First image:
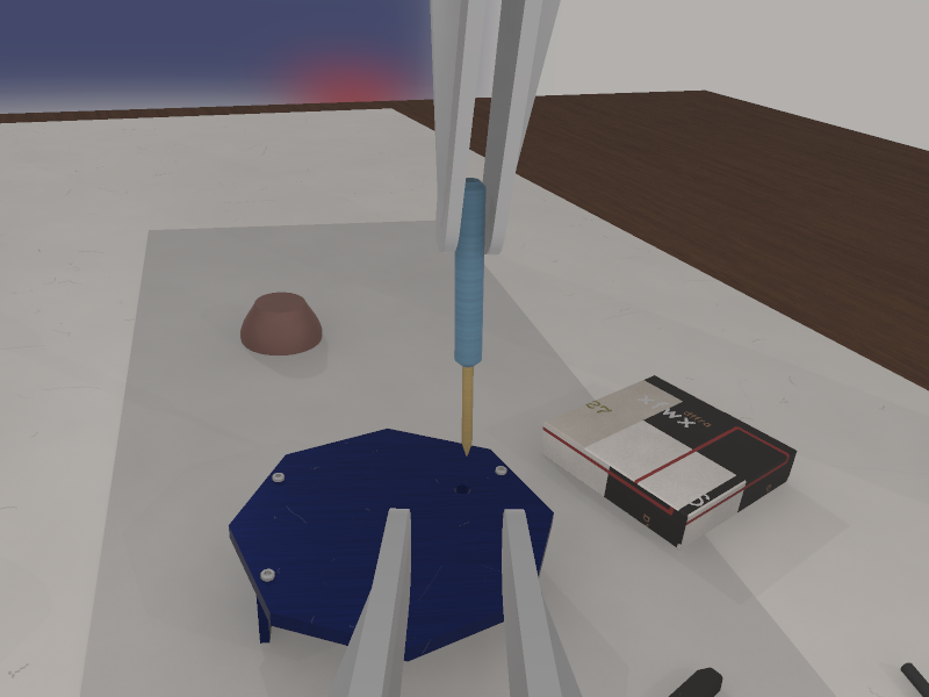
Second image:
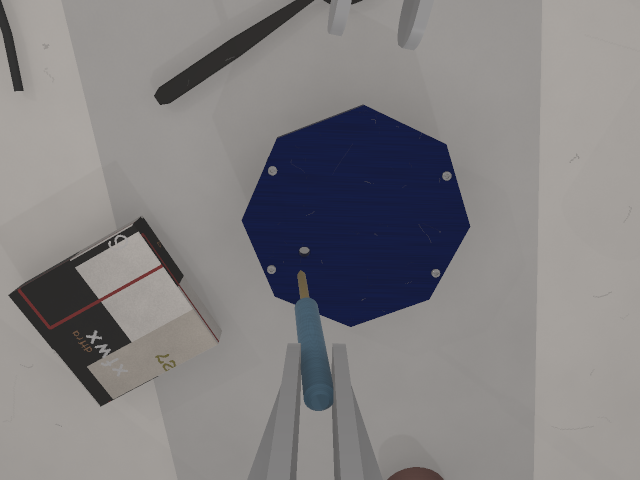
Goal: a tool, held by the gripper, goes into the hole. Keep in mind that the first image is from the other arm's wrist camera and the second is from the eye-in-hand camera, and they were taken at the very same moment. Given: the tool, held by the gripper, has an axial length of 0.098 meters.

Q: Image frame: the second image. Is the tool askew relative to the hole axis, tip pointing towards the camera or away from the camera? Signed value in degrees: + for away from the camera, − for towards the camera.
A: -1.0
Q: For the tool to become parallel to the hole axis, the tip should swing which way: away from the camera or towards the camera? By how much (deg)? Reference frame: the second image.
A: 1.0 degrees away
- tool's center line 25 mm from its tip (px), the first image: [467, 394]
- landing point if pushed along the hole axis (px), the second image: [300, 263]
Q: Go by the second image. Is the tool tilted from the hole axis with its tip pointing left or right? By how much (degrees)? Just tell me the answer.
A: 2.9 degrees left
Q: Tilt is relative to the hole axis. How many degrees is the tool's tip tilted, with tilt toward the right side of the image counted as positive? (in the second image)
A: -2.9°
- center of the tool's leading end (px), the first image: [466, 455]
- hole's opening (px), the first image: [462, 488]
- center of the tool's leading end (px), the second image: [300, 270]
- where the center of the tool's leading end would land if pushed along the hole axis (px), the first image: [464, 478]
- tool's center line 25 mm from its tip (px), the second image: [304, 293]
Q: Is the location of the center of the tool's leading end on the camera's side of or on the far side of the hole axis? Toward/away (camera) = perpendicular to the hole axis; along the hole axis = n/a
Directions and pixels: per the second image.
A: far side
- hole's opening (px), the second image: [304, 252]
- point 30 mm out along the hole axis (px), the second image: [305, 275]
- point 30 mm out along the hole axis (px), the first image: [468, 416]
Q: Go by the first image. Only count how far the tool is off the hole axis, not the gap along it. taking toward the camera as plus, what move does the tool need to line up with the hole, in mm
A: +5.7 mm
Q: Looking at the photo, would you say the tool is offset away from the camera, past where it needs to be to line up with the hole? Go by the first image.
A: Yes
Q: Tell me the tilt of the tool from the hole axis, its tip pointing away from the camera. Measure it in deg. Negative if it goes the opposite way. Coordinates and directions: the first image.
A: -0.3
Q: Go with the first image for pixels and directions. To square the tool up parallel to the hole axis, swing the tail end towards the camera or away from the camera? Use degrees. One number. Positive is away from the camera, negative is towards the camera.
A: -0.3
